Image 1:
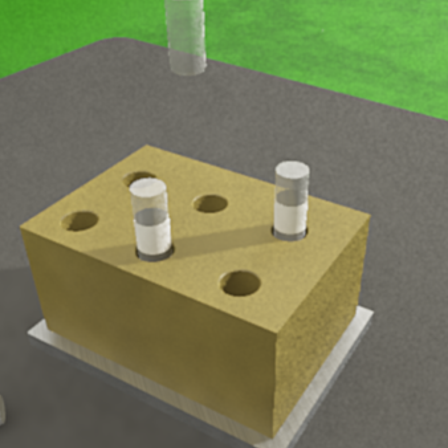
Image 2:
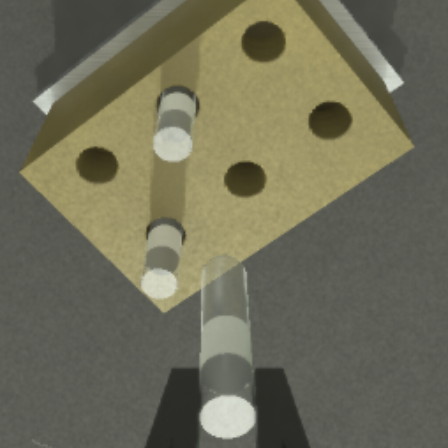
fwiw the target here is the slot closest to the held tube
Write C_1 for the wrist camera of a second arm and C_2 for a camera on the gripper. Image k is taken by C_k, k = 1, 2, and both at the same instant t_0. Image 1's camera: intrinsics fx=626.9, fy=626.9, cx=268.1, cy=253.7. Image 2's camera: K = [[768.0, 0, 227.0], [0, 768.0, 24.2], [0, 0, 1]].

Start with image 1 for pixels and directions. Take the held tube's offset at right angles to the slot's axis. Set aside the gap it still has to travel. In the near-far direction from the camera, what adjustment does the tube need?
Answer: Move it farther from the camera.
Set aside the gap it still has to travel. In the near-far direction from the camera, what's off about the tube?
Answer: It's too near the camera.
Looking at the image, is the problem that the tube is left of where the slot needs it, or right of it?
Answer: It's left of it.
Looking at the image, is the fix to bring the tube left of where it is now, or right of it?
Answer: The fix is to bring it right.
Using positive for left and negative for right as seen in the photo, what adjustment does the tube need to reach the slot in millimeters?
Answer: -3.9 mm
